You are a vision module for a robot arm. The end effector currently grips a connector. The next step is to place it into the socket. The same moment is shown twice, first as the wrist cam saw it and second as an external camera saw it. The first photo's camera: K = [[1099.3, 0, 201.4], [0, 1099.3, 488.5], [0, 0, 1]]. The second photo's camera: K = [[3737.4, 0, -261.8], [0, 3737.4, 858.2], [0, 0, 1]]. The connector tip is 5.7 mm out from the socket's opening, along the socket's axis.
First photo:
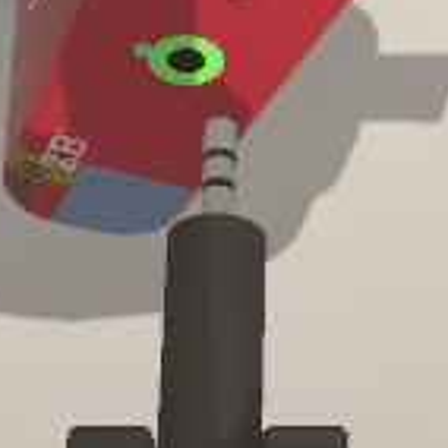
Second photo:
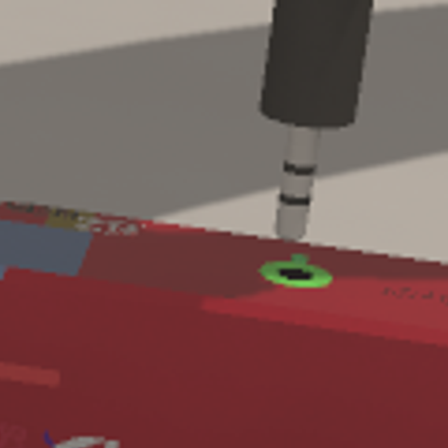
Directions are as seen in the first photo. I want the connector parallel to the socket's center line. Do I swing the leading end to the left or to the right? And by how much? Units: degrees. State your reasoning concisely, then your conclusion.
Leading end at x=220, y=123
30 mm back along its center line: x=211, y=380
If it were straight, that would be at x=217, y=380
The difference has a component of 5.8 px to the left
At about 9.88 px/mm, that's 5.8 / 9.88 = 0.6 mm
Its tail end leans asin(0.6 / 30) = 1° that way, so its leading end points to the right
So: 1 degree left
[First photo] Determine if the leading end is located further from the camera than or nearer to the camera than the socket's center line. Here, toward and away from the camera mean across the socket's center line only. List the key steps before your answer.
The first photo: leading end at x=220, y=123, socket at x=186, y=60
The second photo: leading end at x=289, y=237, socket at x=295, y=274
Let g be the gap along the axis, d the offset away from the first photo's camera, and s the offset to the right in the first photo
s ≈ 3.9 mm
In the first photo it looks 6.3 mm out along the axis: 0.79 g + 0.61 d - 0.01 s = 6.3
In the second photo it looks -1.4 mm across the axis (right is positive): -0.94 d + 0.35 s = -1.4
Solving: g = 5.8 mm, d = 2.9 mm
So: further
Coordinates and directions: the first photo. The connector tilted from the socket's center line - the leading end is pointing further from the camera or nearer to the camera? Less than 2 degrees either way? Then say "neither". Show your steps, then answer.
If it were straight, the connector would be seen about 55° from end-on
It's seen about 55° from end-on
Its tail end leans 55 - 55 = 0°
So: neither
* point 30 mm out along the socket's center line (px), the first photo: x=180, y=315
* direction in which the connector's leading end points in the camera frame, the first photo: [0.04, -0.96, 0.28]
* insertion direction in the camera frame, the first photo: [0.02, -0.96, 0.28]
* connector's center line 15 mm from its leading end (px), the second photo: x=308, y=105
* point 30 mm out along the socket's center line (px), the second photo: x=336, y=12
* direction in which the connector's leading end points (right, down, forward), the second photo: [-0.07, 0.88, 0.47]
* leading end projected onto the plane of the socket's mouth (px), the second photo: x=281, y=286
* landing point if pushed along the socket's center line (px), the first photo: x=221, y=78
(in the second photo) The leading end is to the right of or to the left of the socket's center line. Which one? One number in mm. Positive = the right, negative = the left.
-1.4
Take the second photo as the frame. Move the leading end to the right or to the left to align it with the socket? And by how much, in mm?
1.4 mm right
